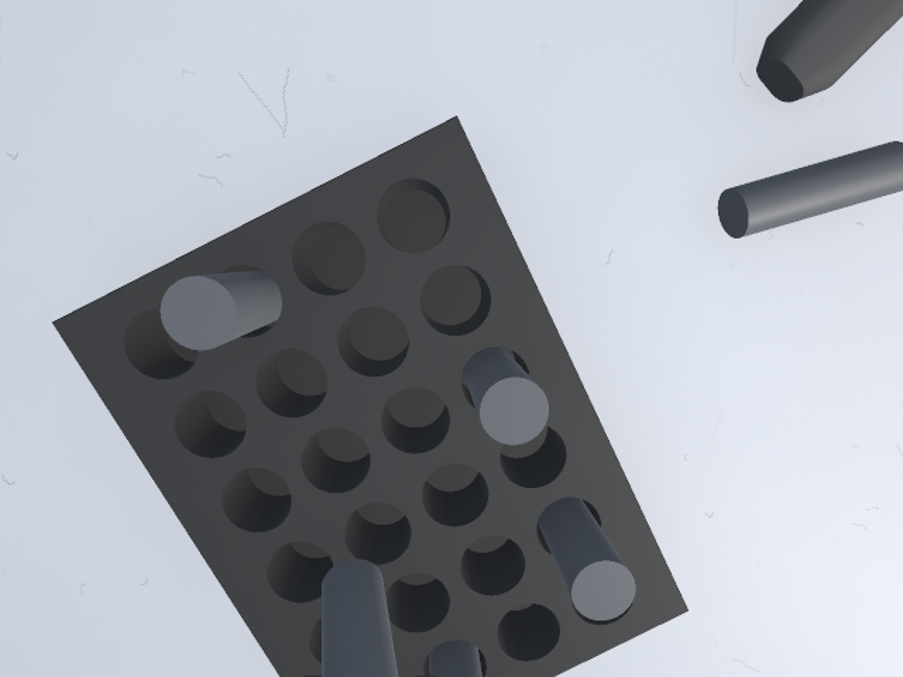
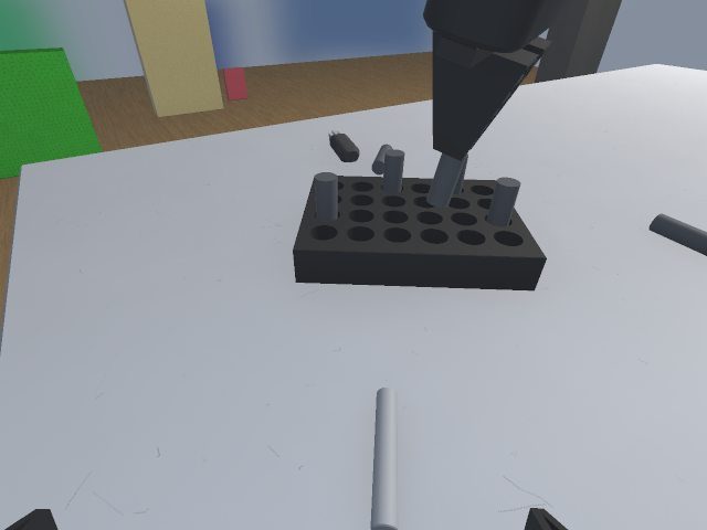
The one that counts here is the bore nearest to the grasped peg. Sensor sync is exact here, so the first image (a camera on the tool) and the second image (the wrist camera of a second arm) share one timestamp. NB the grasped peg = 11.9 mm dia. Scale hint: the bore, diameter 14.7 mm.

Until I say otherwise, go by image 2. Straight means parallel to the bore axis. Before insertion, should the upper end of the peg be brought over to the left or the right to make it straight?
left
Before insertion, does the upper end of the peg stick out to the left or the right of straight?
right
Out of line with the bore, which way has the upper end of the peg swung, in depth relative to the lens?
Away from the lens
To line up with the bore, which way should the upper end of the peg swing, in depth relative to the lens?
Toward the lens
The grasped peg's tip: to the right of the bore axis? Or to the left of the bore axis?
right
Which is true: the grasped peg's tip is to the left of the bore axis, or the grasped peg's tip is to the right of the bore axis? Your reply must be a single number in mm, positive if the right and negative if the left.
+2.8
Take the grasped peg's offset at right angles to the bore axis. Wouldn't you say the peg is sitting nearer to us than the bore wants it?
Yes
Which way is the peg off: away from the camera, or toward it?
toward
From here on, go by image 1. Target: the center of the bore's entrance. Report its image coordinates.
[377, 533]
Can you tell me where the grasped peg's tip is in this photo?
[352, 584]
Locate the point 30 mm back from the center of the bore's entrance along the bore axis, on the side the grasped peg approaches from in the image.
[363, 629]
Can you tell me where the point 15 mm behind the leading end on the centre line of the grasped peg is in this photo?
[357, 647]
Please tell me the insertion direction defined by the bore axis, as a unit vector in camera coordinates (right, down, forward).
[-0.06, -0.15, 0.99]
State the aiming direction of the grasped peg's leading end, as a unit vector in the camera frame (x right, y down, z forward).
[-0.23, -0.28, 0.93]
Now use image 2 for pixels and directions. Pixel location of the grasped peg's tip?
[437, 203]
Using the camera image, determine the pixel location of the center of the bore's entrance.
[429, 217]
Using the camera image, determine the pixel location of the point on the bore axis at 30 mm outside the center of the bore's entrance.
[437, 166]
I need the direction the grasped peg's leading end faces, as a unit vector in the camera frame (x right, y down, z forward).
[-0.21, 0.84, 0.50]
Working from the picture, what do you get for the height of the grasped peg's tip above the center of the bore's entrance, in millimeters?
12.0
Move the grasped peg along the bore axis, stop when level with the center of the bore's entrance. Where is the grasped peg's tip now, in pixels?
[433, 222]
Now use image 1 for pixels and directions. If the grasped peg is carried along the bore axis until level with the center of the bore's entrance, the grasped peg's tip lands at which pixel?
[359, 551]
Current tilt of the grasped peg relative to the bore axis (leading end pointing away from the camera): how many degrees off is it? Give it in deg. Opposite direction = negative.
-6
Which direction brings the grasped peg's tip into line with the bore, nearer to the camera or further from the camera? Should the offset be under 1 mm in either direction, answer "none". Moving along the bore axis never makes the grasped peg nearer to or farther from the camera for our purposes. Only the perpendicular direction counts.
nearer
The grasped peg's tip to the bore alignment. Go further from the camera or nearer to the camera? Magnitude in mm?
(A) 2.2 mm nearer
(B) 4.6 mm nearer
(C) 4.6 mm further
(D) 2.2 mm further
B
